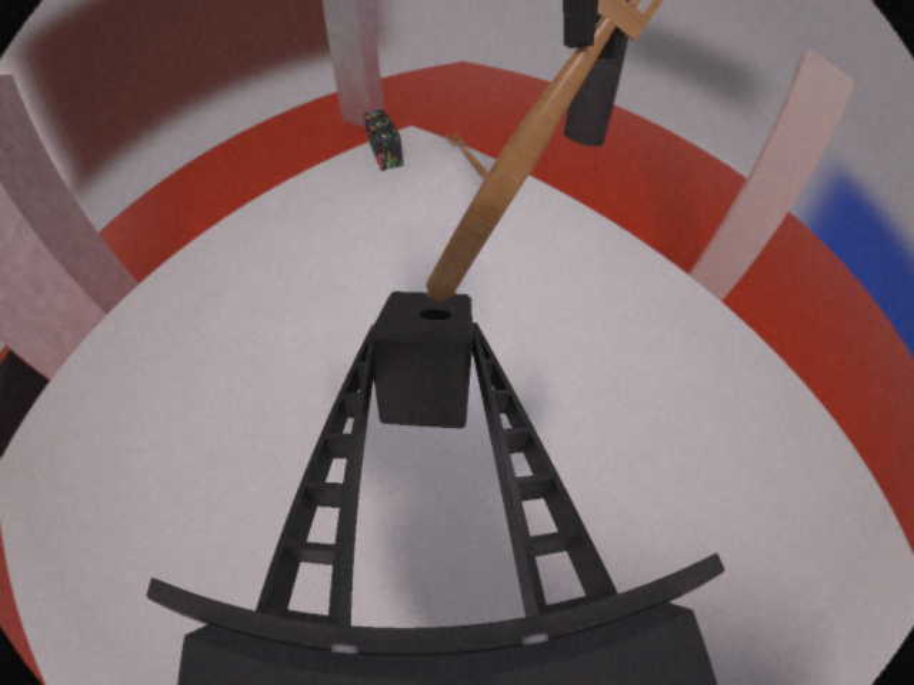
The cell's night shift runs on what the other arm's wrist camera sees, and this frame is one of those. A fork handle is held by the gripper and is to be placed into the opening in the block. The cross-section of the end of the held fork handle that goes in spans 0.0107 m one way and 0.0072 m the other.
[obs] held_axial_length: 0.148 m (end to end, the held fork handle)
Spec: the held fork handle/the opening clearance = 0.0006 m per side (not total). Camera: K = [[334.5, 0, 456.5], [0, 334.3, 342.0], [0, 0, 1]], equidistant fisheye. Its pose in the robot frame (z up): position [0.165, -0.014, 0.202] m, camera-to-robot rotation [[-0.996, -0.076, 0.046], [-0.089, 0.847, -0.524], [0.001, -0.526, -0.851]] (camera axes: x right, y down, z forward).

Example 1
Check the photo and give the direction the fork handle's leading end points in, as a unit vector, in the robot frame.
[0.43, 0.31, -0.85]
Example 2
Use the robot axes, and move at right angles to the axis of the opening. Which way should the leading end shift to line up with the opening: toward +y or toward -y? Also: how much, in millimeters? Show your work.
Move to the right ≈ 0.3 mm, along [-0.99, -0.12, -0.06]
Move away from the viewer ≈ 2.4 mm, along [0.13, -0.88, -0.46]
y: 0.3 × -0.12 + 2.4 × -0.88 = -2.1 mm
=> 2.1 mm -y
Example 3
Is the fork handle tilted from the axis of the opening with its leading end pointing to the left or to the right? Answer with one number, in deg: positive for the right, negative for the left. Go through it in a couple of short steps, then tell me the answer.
Leading end at [435, 296]
50 mm back along its center line: [508, 174]
If it were straight, that would be at [438, 154]
The difference has a component of 68.2 px to the right
At about 3.26 px/mm, that's 68.2 / 3.26 = 20.9 mm
Its tail end leans asin(20.9 / 50) = 25° that way, so its leading end points to the left
=> -25
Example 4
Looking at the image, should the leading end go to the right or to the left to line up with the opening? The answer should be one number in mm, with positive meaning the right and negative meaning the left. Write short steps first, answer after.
Leading end at [435, 296], opening at [435, 314]
Gap along the axis ≈ 8.3 mm
Pushed straight in, it lands at [434, 317]
Its miss has a component of 0.7 px to the left
Scale that way ≈ 2.67 px/mm
Offset = 0.7 / 2.67 = 0.3 mm
=> 0.3
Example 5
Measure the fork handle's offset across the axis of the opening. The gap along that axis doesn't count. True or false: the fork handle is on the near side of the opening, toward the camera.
True
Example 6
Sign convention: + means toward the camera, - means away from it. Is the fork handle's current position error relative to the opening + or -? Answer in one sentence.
The error is +.
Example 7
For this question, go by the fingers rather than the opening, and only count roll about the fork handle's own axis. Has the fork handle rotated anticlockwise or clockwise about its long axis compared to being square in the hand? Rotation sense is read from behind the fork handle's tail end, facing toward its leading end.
clockwise
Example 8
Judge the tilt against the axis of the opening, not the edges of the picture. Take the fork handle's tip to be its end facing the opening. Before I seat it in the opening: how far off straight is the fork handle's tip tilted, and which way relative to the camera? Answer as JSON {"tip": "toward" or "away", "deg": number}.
{"tip": "away", "deg": 11}
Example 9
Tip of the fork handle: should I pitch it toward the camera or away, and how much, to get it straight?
Toward, 11°
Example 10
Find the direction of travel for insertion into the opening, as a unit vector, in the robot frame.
[0.00, 0.46, -0.89]
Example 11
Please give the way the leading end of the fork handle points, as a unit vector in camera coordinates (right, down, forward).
[-0.46, 0.67, 0.58]
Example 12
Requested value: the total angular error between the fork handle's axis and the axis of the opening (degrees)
27
